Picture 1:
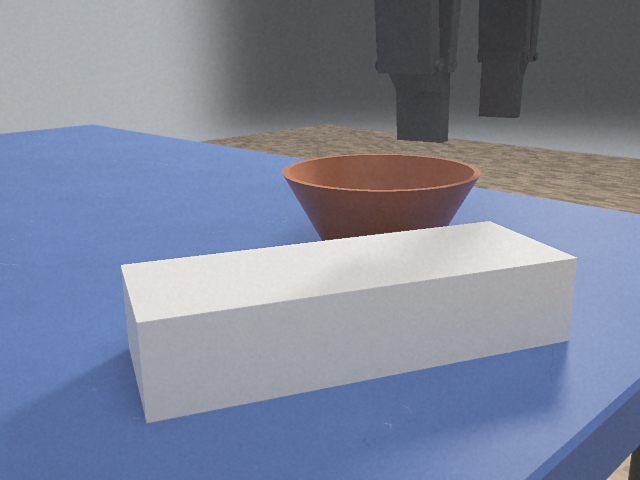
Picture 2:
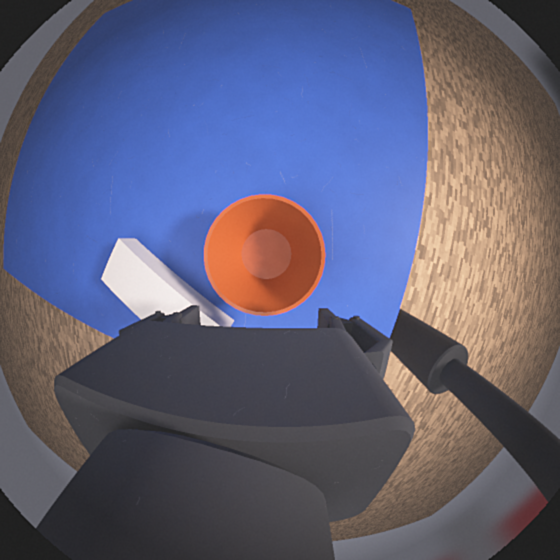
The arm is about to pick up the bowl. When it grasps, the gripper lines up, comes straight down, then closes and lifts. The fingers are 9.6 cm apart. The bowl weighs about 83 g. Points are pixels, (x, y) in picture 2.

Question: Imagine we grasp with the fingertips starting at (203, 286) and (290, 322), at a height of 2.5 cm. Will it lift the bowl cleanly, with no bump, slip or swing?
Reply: No
